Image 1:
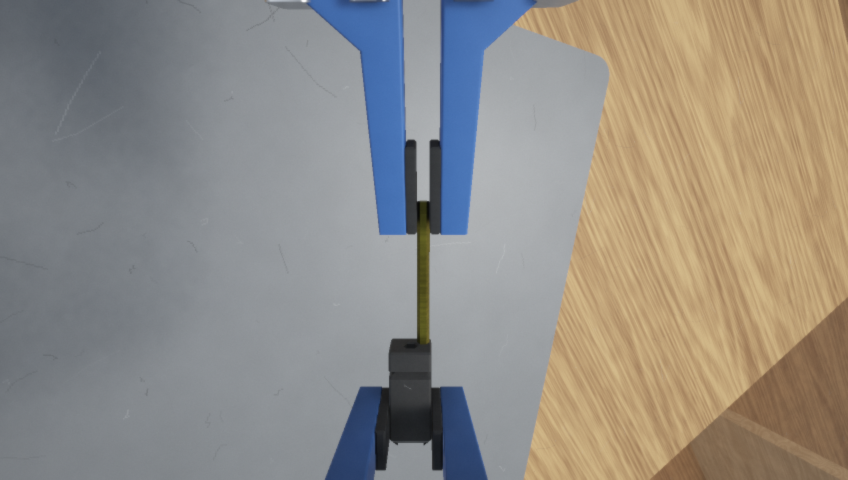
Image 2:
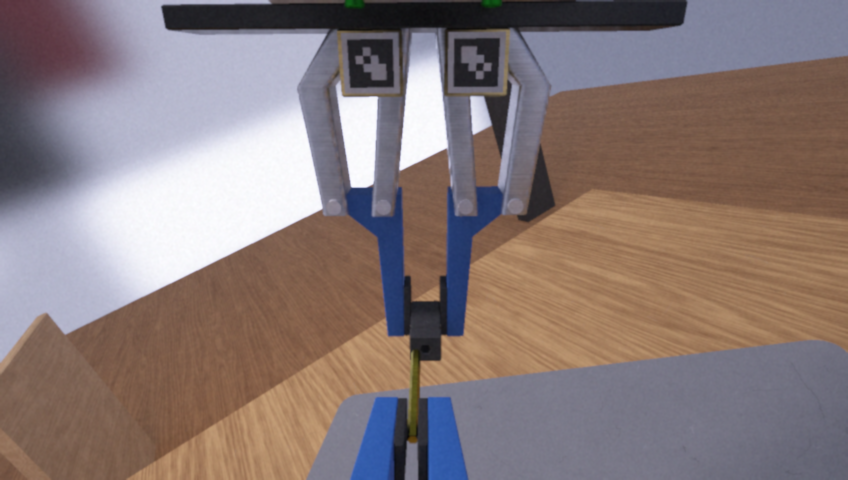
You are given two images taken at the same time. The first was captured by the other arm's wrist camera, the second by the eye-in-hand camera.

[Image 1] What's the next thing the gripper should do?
Shift the gripped driver bit 3.1 mm left and 1.0 mm to the near side. Then slide it straight in.
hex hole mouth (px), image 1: [410, 345]
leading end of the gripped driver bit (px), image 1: [423, 342]
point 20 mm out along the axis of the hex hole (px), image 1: [410, 264]
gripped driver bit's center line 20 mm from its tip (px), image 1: [423, 262]
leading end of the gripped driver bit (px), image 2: [415, 352]
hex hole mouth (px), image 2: [425, 349]
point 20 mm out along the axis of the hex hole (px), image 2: [425, 394]
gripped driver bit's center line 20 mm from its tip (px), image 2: [414, 397]
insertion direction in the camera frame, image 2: [0.00, -0.38, 0.92]
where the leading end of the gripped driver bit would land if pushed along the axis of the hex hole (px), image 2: [415, 352]
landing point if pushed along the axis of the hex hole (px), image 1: [423, 343]
